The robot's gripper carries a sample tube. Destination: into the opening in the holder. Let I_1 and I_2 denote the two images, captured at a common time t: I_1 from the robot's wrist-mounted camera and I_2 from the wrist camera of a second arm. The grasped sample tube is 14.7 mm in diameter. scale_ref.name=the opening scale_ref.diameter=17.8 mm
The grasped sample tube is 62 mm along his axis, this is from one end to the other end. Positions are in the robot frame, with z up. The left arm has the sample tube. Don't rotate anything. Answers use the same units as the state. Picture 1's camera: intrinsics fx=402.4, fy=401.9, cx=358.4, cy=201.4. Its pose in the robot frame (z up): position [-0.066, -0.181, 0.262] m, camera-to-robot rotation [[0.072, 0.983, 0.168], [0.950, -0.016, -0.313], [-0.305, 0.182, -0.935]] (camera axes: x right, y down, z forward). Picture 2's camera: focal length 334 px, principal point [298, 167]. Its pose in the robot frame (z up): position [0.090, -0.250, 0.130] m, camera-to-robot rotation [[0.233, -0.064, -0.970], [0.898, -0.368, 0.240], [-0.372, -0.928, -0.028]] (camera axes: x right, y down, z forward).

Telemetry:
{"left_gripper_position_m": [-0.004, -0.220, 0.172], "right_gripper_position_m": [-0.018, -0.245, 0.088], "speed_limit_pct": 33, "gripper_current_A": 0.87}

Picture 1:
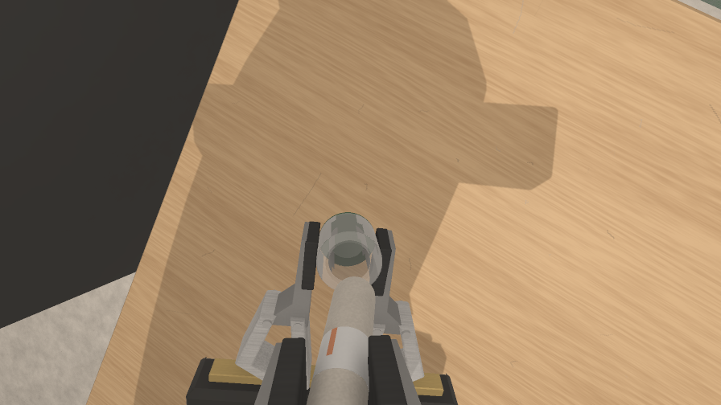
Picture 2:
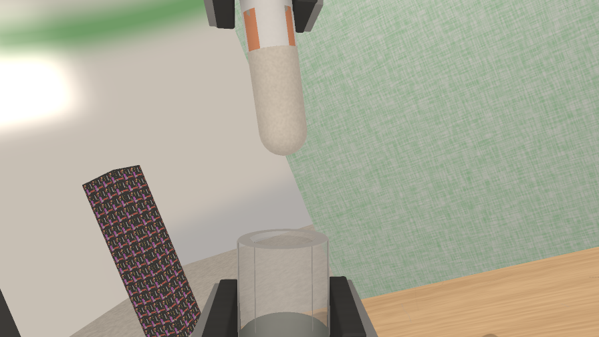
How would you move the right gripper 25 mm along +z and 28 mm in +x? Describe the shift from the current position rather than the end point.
[0.028, 0.000, 0.025]

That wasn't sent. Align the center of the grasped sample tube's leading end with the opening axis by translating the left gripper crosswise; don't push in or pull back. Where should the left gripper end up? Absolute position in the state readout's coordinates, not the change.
[-0.003, -0.221, 0.172]
